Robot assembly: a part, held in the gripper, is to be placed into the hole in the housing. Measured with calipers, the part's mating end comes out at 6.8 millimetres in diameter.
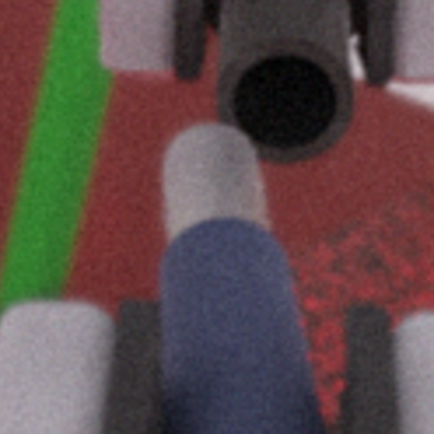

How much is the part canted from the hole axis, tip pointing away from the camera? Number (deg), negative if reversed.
5
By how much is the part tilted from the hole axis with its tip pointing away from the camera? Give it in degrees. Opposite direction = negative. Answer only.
5
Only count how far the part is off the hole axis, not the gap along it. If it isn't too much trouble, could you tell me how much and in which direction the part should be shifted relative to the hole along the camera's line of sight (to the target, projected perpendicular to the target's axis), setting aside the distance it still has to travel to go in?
3.3 mm toward the camera
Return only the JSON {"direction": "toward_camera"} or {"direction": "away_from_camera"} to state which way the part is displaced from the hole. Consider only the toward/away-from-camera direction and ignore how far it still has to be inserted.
{"direction": "away_from_camera"}
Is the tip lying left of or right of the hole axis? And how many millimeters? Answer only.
left, 5.2 mm
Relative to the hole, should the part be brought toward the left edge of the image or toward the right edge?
It should be brought toward the right edge.
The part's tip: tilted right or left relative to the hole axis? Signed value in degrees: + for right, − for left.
-5
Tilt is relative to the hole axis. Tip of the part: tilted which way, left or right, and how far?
5° to the left
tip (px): (210, 165)
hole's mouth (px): (285, 102)
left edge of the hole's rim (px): (232, 100)
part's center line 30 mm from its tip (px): (237, 392)
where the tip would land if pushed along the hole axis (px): (212, 140)
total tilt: 7°
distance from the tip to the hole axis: 6.2 mm
